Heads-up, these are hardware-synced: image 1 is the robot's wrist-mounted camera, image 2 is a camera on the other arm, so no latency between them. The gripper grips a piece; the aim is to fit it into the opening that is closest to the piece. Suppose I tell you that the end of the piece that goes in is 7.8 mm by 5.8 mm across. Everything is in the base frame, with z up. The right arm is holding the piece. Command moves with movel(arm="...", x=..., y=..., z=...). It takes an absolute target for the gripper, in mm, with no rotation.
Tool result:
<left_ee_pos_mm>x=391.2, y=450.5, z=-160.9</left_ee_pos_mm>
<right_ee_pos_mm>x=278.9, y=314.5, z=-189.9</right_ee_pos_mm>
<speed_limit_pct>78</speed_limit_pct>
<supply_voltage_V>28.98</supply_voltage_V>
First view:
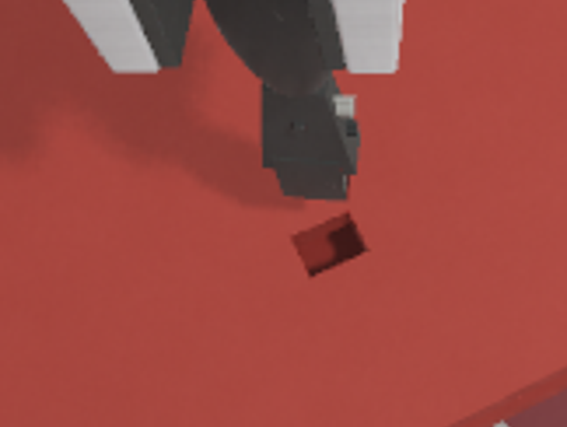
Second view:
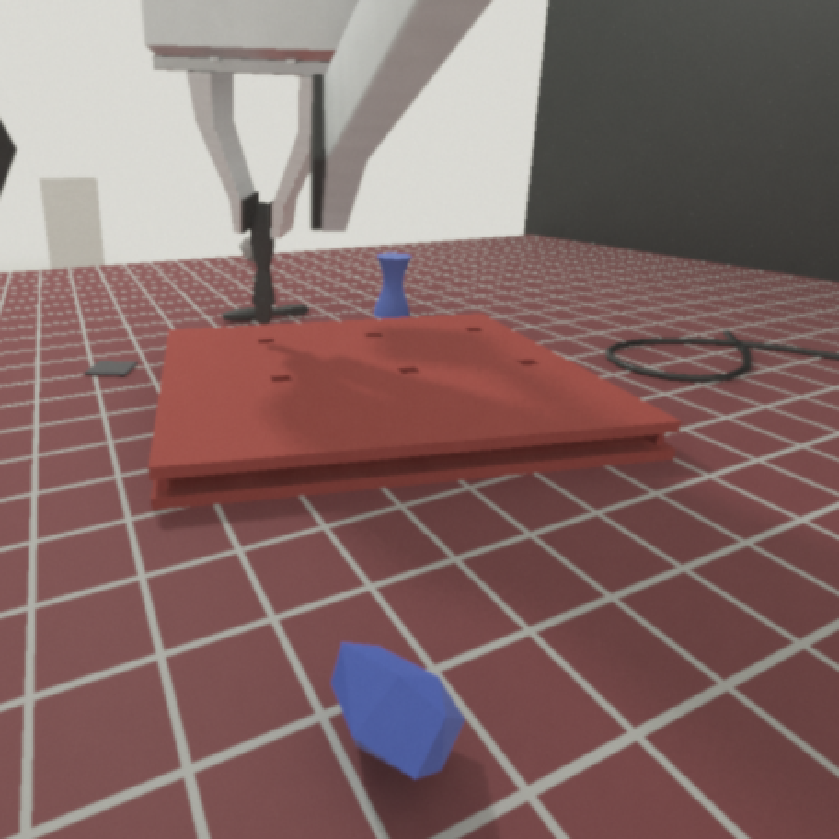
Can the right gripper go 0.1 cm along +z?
movel(arm="right", x=278.9, y=314.5, z=-188.9)
